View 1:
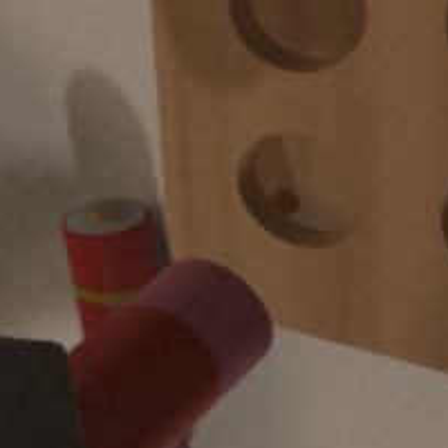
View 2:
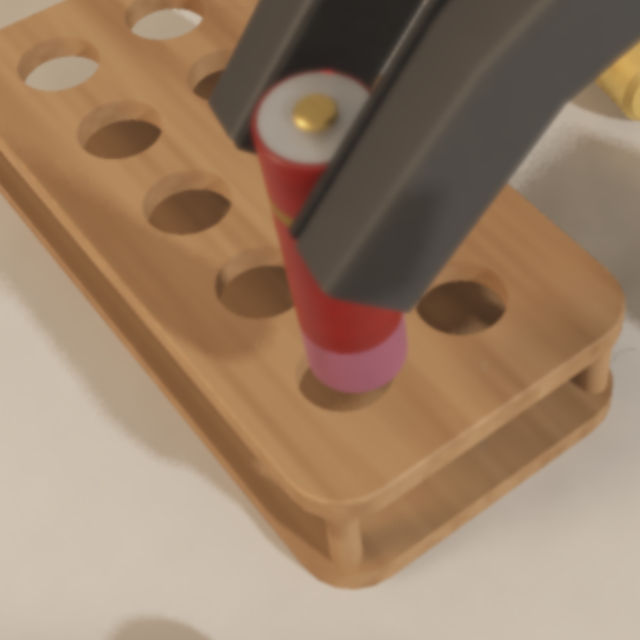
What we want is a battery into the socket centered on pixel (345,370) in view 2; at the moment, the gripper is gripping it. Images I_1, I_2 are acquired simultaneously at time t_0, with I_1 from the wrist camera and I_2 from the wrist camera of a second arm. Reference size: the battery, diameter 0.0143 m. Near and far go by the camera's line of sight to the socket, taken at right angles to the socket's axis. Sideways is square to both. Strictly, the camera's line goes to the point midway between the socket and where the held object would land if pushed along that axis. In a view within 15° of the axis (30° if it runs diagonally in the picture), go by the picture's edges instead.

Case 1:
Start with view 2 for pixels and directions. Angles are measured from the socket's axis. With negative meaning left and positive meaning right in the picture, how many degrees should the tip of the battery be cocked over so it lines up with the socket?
-2°
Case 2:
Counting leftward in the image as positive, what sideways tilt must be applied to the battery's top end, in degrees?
-2°
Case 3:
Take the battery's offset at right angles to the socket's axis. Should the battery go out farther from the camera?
Yes
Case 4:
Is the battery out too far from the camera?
No
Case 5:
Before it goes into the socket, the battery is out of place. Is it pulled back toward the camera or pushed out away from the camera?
Pulled back
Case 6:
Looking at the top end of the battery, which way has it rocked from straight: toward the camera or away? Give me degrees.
Toward the camera, 6°
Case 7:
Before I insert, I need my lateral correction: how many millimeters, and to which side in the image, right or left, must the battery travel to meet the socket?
2.2 mm, left
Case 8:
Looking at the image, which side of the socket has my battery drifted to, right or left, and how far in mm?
Right, 2.2 mm
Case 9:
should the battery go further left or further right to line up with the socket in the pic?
further left
